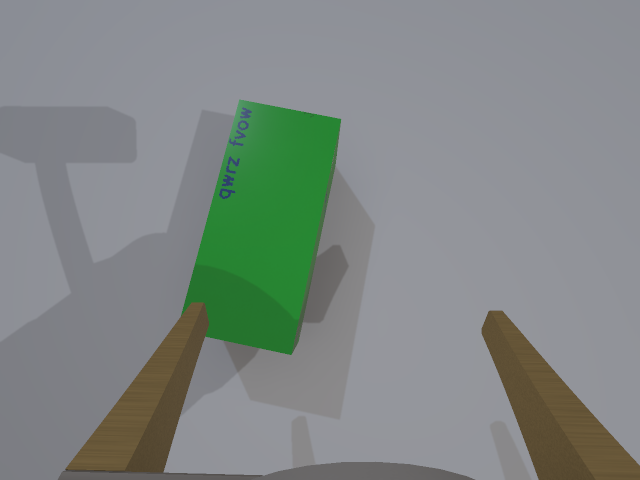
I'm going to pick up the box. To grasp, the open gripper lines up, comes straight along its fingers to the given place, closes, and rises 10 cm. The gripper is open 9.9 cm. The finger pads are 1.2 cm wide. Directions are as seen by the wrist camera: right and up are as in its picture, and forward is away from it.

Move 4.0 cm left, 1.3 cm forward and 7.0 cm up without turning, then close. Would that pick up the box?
No.
